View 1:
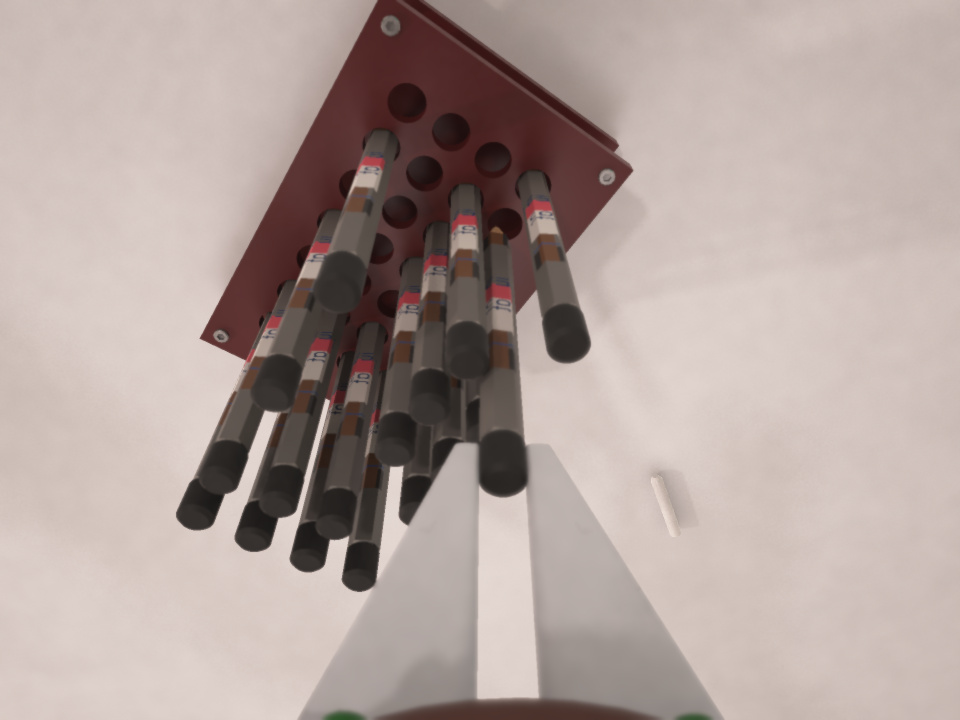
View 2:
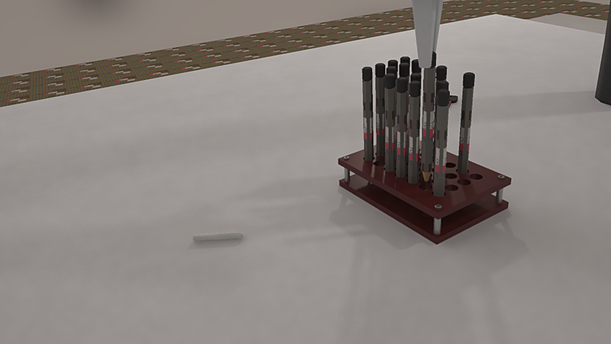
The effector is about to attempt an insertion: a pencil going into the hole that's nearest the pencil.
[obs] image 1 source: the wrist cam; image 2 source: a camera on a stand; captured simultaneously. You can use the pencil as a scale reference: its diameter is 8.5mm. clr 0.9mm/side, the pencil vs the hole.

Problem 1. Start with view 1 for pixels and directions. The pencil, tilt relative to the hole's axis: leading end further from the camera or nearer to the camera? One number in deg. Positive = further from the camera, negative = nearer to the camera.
0
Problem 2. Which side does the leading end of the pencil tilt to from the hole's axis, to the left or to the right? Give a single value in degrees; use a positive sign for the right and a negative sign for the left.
1
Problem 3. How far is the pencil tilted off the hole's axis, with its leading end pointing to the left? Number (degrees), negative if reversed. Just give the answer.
-1
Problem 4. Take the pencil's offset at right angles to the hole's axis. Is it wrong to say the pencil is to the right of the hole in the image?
Yes
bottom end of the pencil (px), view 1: [495, 226]
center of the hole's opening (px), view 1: [505, 224]
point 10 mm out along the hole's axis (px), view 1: [506, 239]
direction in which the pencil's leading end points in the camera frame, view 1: [0.01, -0.58, 0.81]
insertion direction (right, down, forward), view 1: [-0.02, -0.58, 0.82]
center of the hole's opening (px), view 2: [425, 186]
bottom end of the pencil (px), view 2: [426, 184]
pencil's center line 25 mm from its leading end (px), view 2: [427, 154]
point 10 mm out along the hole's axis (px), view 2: [426, 175]
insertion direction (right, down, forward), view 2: [0.07, 0.89, 0.45]
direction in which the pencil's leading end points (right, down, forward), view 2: [0.07, 0.90, 0.43]
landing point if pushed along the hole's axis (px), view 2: [426, 185]
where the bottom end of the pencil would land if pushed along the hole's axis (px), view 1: [495, 225]
